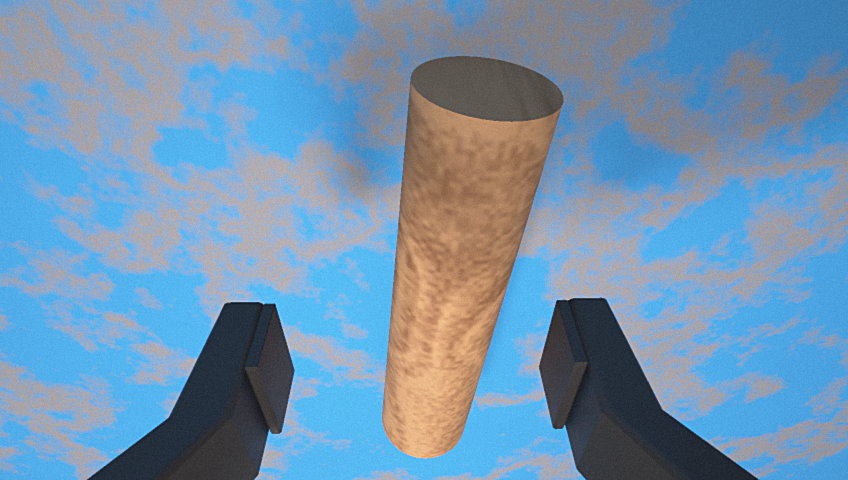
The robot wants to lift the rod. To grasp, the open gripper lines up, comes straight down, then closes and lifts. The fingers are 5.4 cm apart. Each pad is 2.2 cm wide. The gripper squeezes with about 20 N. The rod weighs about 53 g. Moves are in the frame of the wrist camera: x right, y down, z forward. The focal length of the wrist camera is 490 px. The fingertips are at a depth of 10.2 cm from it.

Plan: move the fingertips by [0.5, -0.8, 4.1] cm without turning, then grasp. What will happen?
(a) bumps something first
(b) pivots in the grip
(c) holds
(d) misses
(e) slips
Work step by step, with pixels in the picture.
Open fingertips: [343, 281] and [528, 279]
Their height above the table: 0.7 cm
Way in: clear.
The fingers overlap it by 2.3 cm from their tips.
Width at the pads: 3.0 cm
Once gripped, the pads press on it head-on.
Weight: about 53 g
Center of mass: [445, 300], 0.0 cm horizontally from the middle of where it's gripped
The pads can hold that.
Answer: c

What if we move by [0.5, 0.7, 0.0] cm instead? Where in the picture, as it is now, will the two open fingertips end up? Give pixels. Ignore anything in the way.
[308, 369] and [568, 366]
